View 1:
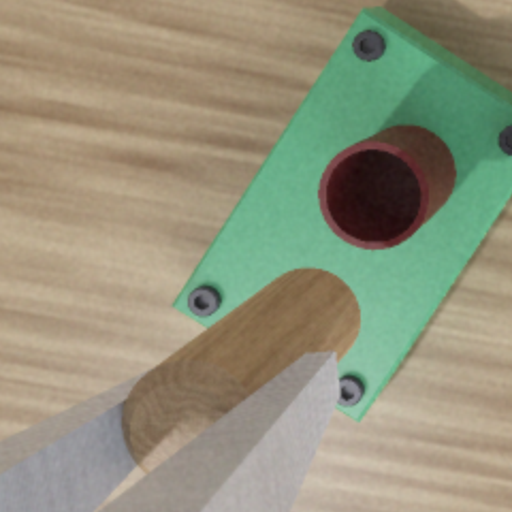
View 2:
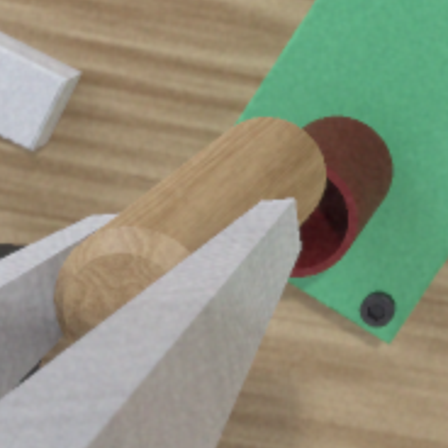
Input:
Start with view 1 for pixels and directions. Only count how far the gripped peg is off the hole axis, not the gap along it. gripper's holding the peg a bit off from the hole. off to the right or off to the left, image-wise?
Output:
to the left

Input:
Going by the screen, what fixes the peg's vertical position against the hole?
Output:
Bring it higher

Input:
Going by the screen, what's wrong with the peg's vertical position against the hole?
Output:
It's low
